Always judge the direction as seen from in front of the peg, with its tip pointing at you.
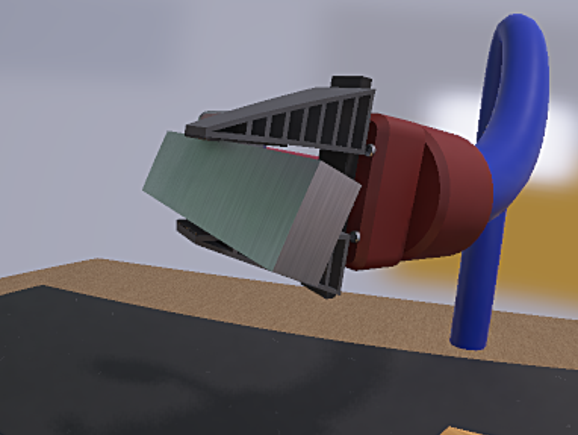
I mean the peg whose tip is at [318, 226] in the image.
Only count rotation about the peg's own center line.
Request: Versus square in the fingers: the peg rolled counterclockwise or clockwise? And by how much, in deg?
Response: 19.9° clockwise
